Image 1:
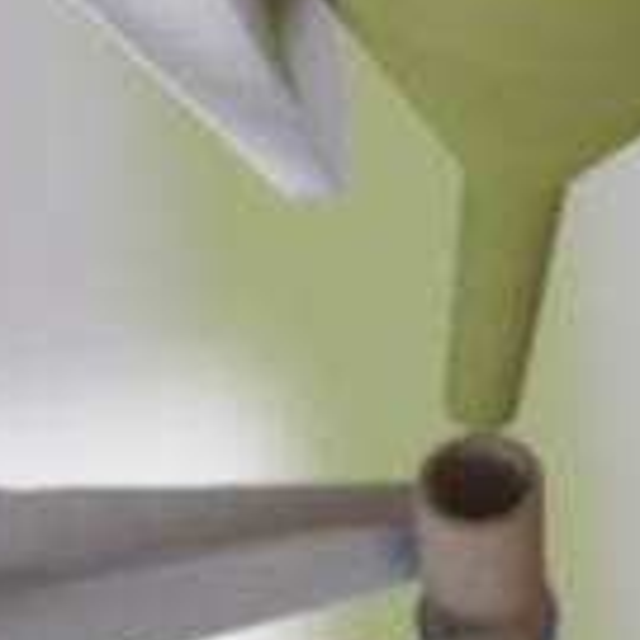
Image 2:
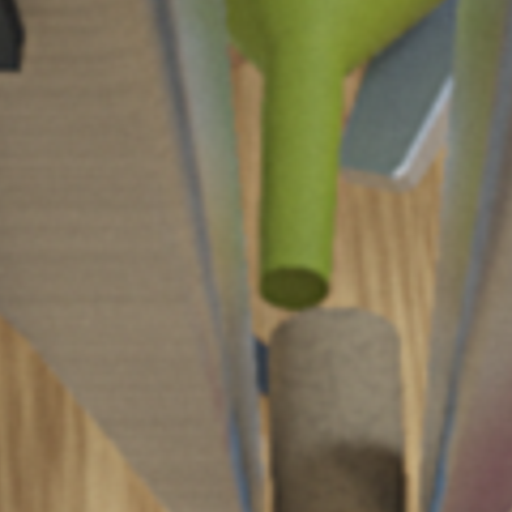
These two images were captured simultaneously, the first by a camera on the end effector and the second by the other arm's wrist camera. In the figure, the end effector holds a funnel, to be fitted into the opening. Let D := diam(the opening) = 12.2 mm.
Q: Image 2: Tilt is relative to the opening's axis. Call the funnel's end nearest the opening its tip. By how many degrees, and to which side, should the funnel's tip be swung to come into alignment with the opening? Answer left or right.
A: 3 degrees, right

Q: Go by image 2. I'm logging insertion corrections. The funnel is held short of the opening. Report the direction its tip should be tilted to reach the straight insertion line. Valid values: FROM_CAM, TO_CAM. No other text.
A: FROM_CAM

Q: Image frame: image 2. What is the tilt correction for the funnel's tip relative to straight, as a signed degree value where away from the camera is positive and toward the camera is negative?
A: +7°

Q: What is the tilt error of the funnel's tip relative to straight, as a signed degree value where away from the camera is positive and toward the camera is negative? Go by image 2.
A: -7°

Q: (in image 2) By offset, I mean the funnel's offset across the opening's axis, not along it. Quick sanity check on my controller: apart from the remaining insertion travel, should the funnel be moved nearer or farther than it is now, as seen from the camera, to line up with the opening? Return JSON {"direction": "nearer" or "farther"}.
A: {"direction": "nearer"}

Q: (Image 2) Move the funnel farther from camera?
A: No

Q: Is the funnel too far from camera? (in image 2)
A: Yes

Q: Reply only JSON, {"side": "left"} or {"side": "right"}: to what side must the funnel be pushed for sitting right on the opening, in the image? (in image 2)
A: {"side": "right"}

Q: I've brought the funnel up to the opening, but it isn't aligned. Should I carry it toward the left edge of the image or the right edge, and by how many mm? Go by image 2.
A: The right edge, 4.6 mm
